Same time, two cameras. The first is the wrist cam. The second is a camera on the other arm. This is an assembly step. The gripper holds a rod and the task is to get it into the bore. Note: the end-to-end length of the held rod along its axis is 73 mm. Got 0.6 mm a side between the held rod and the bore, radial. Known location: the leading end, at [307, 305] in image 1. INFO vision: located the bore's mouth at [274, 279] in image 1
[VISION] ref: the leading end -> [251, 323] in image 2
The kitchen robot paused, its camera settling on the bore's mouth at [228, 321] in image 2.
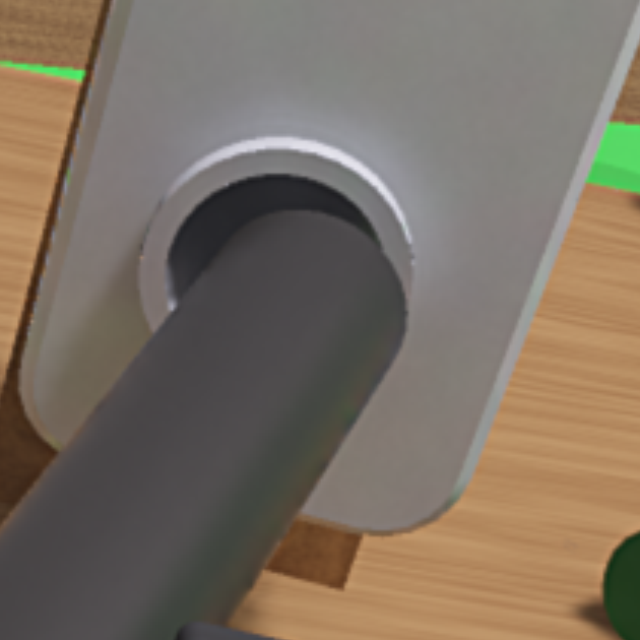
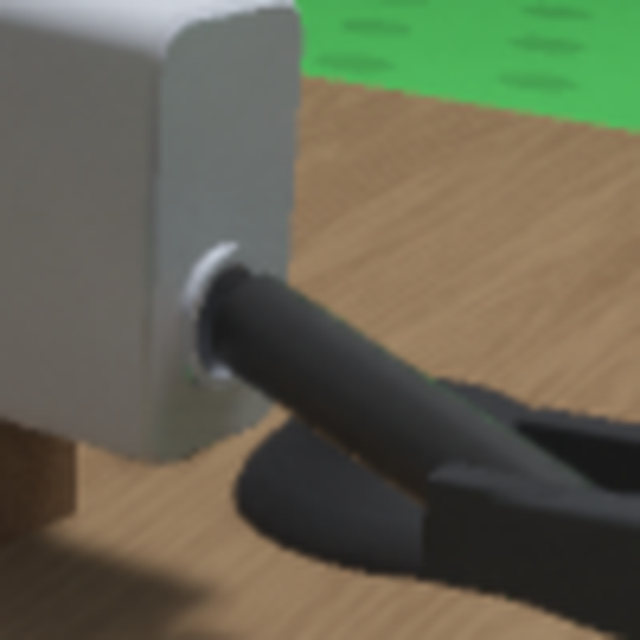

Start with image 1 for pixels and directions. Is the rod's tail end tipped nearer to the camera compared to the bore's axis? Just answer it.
no
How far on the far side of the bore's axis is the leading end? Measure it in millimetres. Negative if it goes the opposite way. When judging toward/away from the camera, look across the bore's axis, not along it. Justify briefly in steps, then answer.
Image 1: leading end at [307, 305], bore at [274, 279]
Image 2: leading end at [251, 323], bore at [228, 321]
Let g be the gap along the axis, d the offset away from image 1's camera, and s the offset to the right in image 1
s ≈ 2.3 mm
In image 1 it looks 1.8 mm out along the axis: 0.38 g + 0.92 d - 0.02 s = 1.8
In image 2 it looks 3.3 mm out along the axis: 0.84 g + 0.32 d + 0.44 s = 3.3
Solving: g = 2.3 mm, d = 1.0 mm
So: 1.0
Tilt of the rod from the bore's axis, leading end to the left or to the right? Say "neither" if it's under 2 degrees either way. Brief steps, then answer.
Leading end at [307, 305]
30 mm back along its center line: [158, 515]
If it were straight, that would be at [305, 502]
The difference has a component of 147.6 px to the left
At about 16.5 px/mm, that's 147.6 / 16.5 = 8.9 mm
Its tail end leans asin(8.9 / 30) = 17° that way, so its leading end points to the right
So: right
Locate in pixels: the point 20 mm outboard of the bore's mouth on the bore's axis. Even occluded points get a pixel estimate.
[270, 399]
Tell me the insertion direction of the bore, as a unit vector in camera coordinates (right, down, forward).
[0.12, -0.53, 0.84]
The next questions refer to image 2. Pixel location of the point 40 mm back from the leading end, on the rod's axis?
[436, 449]
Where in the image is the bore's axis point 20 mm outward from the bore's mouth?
[346, 354]
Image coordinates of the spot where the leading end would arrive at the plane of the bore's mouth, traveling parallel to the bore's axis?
[238, 319]
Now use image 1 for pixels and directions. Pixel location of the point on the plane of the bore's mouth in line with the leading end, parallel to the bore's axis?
[307, 292]
